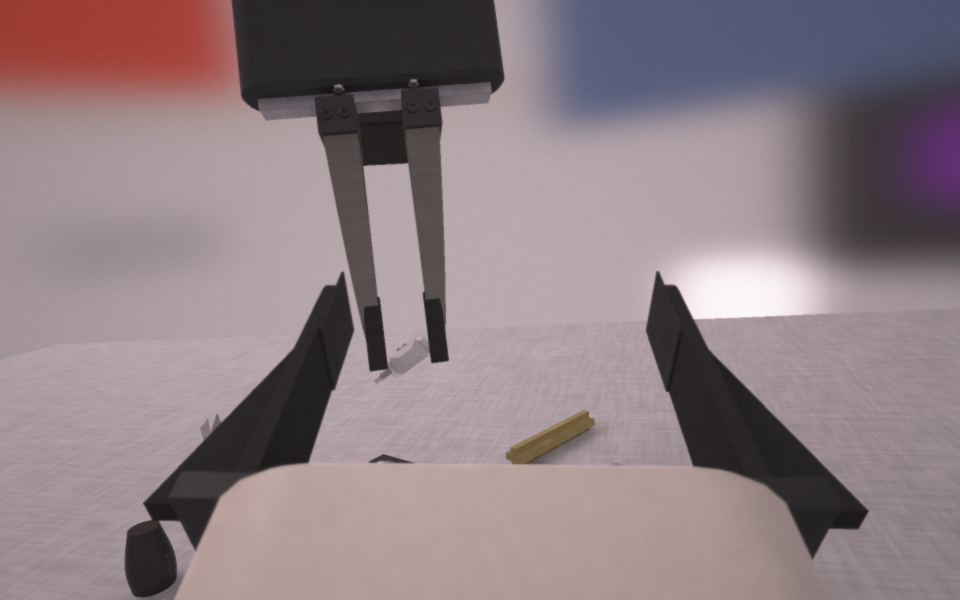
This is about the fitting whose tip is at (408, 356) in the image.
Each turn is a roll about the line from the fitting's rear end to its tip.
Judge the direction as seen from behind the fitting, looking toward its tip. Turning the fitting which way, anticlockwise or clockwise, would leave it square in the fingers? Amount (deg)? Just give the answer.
29.7° anticlockwise
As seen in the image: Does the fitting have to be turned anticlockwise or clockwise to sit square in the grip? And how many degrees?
29.7° clockwise
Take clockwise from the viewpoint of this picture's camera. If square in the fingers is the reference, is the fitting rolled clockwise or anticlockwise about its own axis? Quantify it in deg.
29.7° anticlockwise
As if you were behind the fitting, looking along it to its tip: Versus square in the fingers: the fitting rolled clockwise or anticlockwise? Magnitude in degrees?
29.7° clockwise
